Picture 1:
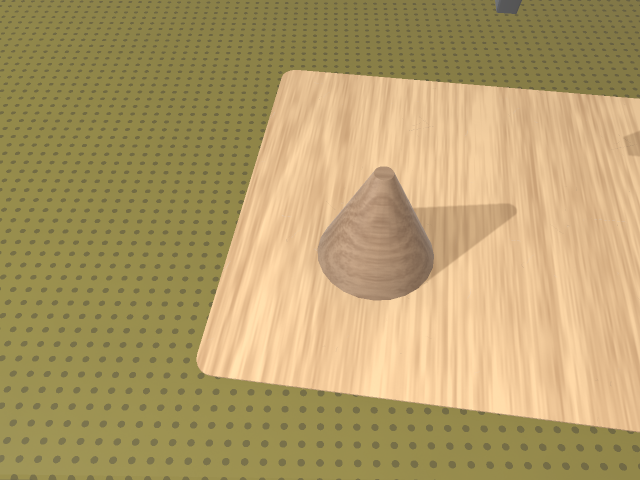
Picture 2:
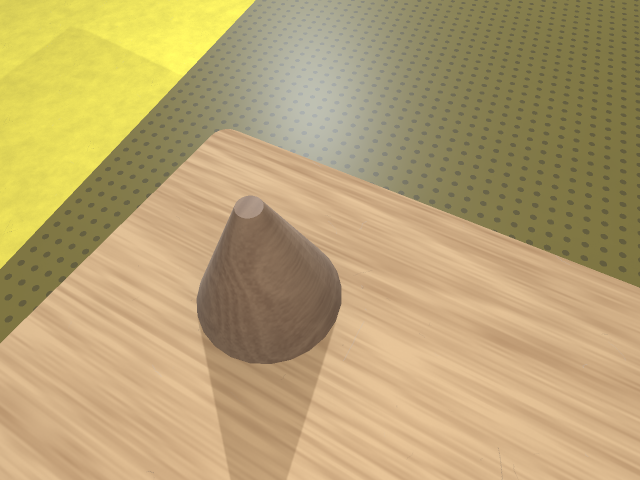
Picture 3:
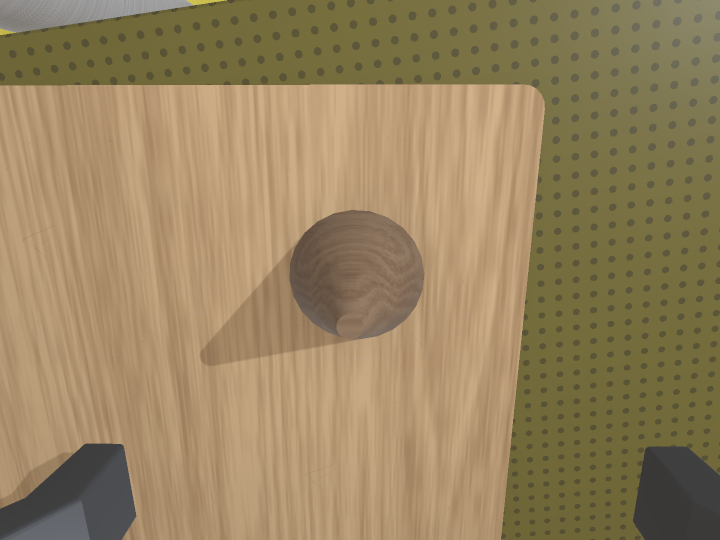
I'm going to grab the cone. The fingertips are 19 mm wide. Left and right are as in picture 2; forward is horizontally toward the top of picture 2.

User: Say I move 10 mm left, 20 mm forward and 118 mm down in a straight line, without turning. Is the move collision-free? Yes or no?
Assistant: Yes
